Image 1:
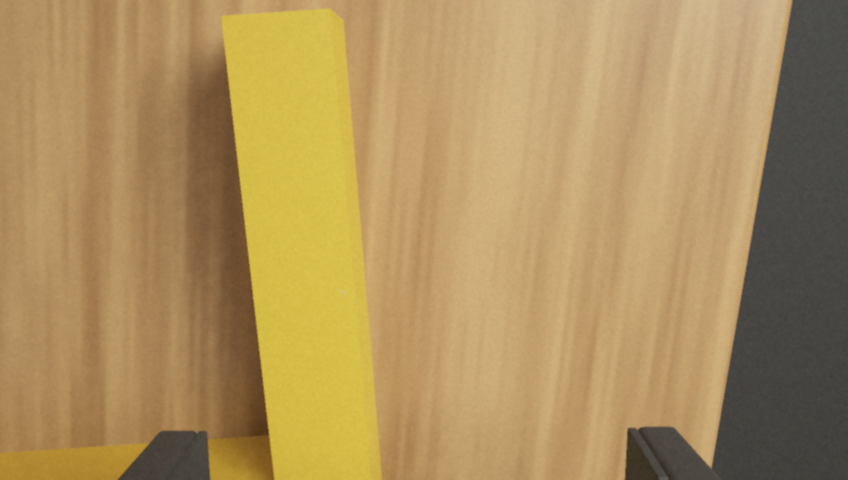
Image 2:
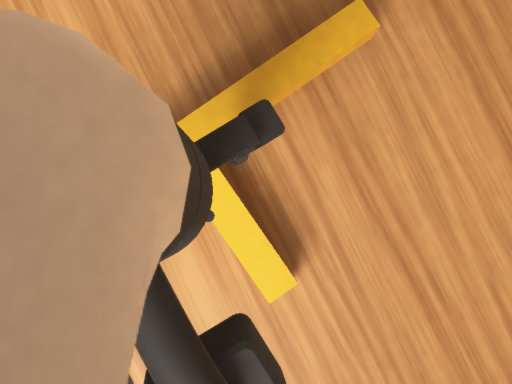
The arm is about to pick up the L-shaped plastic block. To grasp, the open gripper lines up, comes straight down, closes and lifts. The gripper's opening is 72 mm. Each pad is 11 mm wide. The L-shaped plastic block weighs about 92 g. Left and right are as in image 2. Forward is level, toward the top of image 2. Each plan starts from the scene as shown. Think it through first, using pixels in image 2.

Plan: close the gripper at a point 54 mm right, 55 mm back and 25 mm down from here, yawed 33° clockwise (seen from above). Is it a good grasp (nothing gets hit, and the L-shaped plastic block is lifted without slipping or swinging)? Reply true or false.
Open fingertips: (206, 293) and (337, 299)
Their height above the table: 14 mm
Way in: clear.
The fingers overlap it by 10 mm from their tips.
They meet a corner or a slope.
That's too steep for friction to hold.
Answer: false

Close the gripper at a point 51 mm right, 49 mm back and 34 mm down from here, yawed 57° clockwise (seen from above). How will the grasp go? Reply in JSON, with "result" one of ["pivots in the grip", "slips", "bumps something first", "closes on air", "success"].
Open fingertips: (210, 254) and (323, 310)
Their height above the table: 5 mm
Way in: clear.
The fingers overlap it by 19 mm from their tips.
They meet a corner or a slope.
That's too steep for friction to hold.
Answer: {"result": "slips"}
